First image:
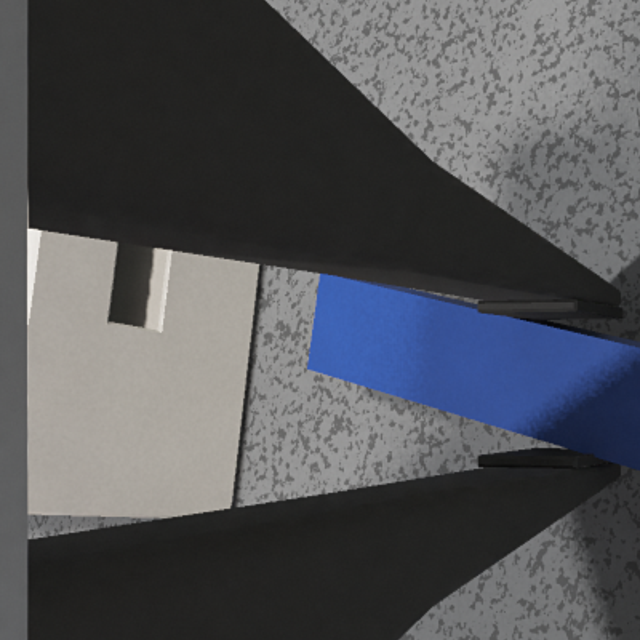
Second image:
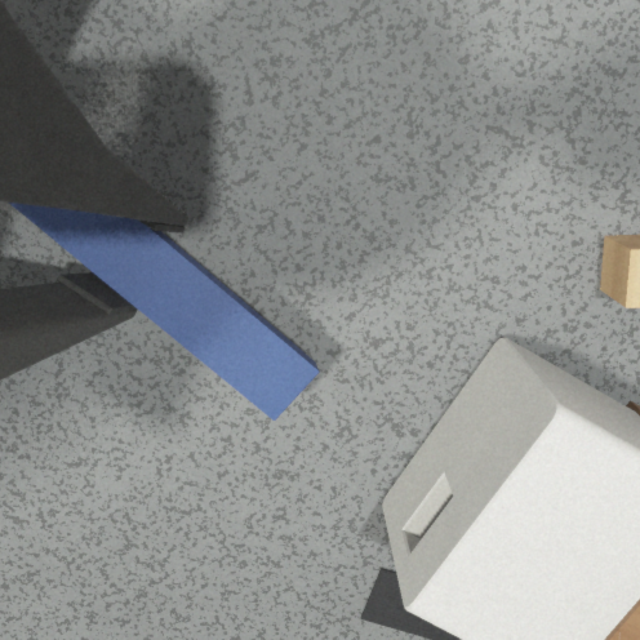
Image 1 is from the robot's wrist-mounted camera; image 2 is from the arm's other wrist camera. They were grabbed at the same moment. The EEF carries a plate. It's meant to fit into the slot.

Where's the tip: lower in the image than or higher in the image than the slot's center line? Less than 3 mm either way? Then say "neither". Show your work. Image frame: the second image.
Tip at (295,391), slot at (426,513)
Gap along the axis ≈ 38.6 mm
Pushed straight in, it lands at (436,468)
Its miss has a component of 44.3 px toward the top of the picture
Scale that way ≈ 4.4 px/mm
Offset = 44.3 / 4.4 = 10.1 mm
Answer: higher

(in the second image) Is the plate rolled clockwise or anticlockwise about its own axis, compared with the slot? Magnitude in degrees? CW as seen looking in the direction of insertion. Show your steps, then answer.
Across its tip, its midline runs from (273,415) to (317,367)
Matched to the slot, that would run from (273,413) to (318,368)
So it's rolled about 7° anticlockwise
Answer: anticlockwise, 7 degrees

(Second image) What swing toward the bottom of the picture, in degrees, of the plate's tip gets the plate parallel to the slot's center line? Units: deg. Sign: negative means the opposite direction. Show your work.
Tip at (295,391)
50 mm back along its center line: (127,251)
If it were straight, that would be at (103,286)
The difference has a component of 40.9 px toward the top of the picture
At about 4.51 px/mm, that's 40.9 / 4.51 = 9.1 mm
Its back end leans asin(9.1 / 50) = 10° that way, so its tip points toward the bottom of the picture
Answer: -10

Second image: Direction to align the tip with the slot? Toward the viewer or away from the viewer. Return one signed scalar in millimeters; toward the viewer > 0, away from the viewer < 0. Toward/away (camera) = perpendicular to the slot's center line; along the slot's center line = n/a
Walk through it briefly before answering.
The second image: tip at (295,391), slot at (426,513)
The first image: tip at (331,321), slot at (141,276)
Let g be the gap along the axis, d the offset away from the second image's camera, and s the offset downward in the second image
s ≈ -10.1 mm
In the second image it looks 36.7 mm out along the axis: 0.9 g + 0.44 d + 0.01 s = 36.7
In the first image it looks 25.7 mm out along the axis: 0.53 g + 0.84 d - 0.12 s = 25.7
Solving: g = 38.5 mm, d = 4.8 mm
Answer: 4.8

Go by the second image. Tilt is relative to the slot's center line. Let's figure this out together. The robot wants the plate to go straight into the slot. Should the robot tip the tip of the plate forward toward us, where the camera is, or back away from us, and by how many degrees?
Forward toward us, 5 degrees.

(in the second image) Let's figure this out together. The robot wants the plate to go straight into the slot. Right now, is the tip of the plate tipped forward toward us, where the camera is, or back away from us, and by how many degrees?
Back away from us, 5 degrees.

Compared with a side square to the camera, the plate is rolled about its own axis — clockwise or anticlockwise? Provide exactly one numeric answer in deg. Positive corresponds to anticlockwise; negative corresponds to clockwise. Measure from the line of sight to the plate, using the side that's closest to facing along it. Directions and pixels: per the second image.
-12
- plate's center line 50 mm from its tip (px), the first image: (565,384)
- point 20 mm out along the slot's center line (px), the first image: (215,271)
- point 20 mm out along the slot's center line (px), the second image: (351,472)
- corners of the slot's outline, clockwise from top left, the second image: (443,474), (451,496), (408,553), (402,529)
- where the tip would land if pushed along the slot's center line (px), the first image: (182,327)
